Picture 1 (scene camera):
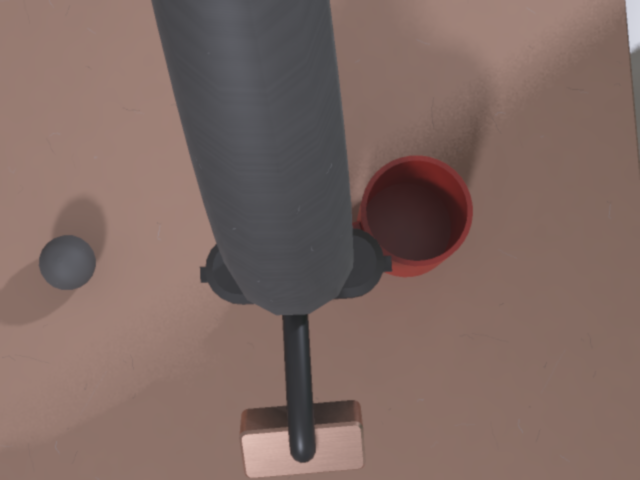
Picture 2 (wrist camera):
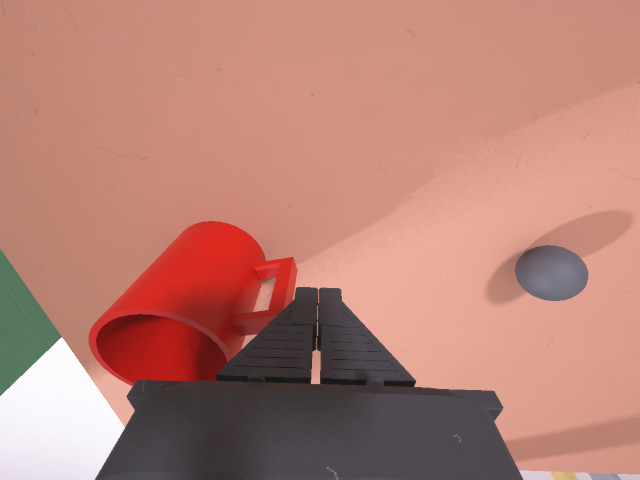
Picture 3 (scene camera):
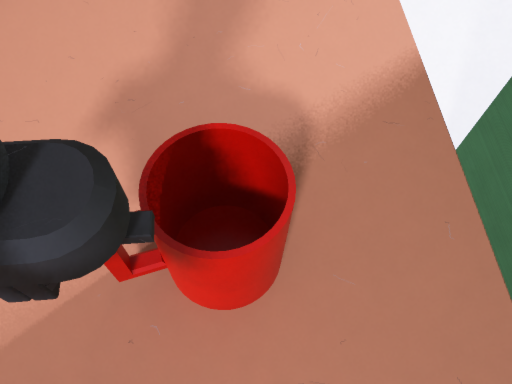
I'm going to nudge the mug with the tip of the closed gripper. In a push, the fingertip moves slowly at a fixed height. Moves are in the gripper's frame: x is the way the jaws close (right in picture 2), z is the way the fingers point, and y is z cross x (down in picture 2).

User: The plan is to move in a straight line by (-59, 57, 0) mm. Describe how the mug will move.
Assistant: It slides, and turns clockwise by about 40° (seen from above).

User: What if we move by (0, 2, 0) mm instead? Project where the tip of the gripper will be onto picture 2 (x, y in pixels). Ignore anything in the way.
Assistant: (318, 303)

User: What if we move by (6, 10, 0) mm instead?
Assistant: (330, 316)
